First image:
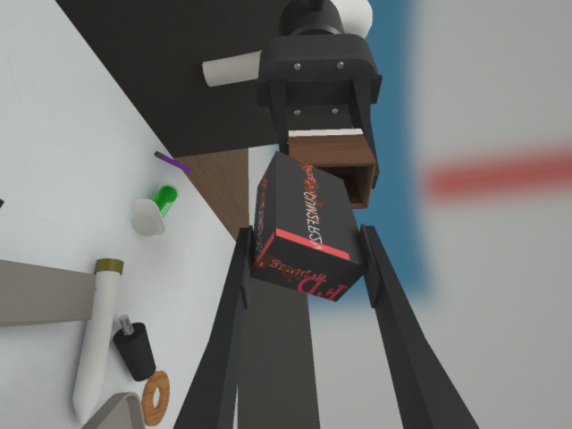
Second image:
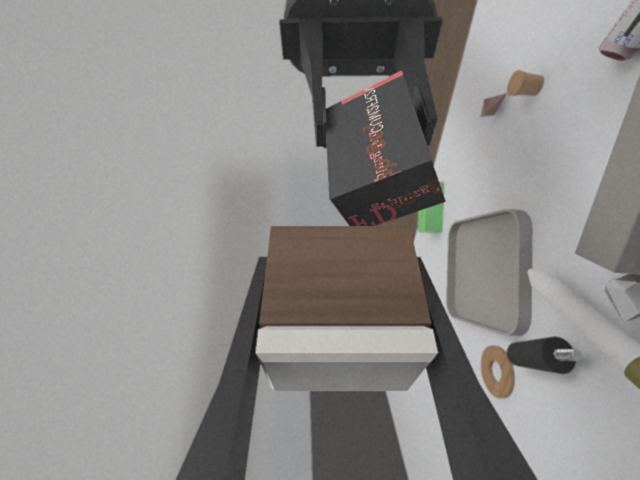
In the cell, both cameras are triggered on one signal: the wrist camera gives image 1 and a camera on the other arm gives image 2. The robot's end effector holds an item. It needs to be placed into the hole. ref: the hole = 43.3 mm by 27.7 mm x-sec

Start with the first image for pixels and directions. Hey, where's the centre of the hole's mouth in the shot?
[330, 188]
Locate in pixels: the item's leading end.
[299, 183]
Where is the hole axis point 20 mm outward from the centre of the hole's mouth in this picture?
[334, 208]
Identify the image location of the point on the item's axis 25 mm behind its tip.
[302, 211]
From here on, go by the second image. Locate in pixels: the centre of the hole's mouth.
[338, 253]
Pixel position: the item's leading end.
[388, 200]
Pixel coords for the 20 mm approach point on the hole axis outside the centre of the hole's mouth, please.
[336, 215]
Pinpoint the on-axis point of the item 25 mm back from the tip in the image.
[380, 159]
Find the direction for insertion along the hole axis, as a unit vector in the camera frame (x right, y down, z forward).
[0.00, 0.79, -0.61]
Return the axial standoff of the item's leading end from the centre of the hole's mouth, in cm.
1.5 cm
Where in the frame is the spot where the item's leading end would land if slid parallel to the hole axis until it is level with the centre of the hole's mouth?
[393, 230]
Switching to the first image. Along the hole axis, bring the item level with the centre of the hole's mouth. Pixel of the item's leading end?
[298, 168]
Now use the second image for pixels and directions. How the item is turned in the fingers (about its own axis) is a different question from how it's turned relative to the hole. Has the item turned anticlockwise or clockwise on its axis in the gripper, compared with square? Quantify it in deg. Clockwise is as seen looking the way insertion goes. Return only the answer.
clockwise, 27°
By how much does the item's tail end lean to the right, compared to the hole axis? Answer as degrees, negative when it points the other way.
-1
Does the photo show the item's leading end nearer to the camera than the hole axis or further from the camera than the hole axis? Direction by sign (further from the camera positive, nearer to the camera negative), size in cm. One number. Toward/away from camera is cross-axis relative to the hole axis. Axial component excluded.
-1.1
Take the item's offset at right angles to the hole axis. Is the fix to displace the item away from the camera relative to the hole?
Yes
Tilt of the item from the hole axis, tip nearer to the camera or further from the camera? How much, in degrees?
further, 1°
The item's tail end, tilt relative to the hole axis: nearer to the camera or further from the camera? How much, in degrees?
nearer, 1°
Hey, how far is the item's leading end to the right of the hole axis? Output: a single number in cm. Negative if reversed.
2.2
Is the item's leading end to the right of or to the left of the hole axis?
right
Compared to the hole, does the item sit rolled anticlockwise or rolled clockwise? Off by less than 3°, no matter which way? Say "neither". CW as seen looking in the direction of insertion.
clockwise
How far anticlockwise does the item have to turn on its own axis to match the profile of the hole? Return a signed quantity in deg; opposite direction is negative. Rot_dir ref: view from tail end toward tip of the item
28
